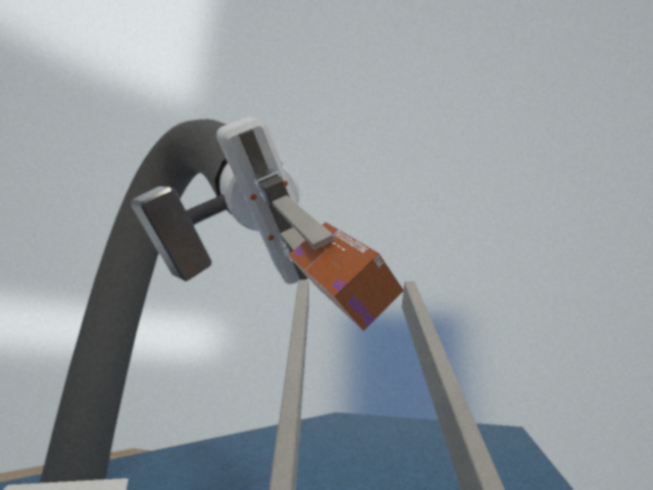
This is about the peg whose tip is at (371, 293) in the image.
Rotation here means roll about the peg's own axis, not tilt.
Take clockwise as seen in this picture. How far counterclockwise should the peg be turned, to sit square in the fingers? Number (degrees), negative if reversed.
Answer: -16
